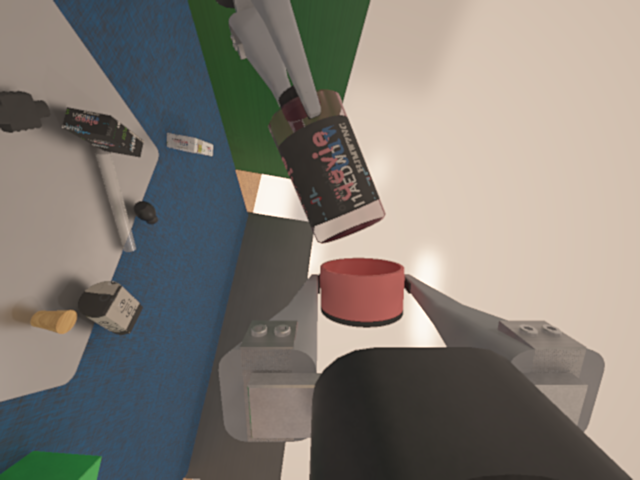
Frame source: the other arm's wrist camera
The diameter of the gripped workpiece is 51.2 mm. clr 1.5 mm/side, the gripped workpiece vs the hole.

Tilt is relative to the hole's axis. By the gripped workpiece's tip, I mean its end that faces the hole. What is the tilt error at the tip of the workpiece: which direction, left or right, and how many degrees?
Right, 22°

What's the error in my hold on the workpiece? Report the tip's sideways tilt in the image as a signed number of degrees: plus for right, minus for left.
22°

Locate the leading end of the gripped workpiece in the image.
(351,230)

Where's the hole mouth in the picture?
(361,265)

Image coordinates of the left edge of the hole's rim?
(323,264)

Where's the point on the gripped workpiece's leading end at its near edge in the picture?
(351,234)

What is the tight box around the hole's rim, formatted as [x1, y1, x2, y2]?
[323, 258, 400, 275]

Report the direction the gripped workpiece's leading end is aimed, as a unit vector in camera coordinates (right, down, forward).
[0.39, 0.92, 0.09]

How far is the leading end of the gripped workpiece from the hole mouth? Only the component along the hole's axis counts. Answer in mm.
25.2 mm

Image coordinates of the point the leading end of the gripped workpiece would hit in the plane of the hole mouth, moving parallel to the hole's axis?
(351,265)

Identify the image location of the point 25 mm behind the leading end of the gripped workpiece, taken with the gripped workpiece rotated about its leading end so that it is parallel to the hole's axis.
(351,194)

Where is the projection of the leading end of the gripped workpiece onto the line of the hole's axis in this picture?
(361,230)
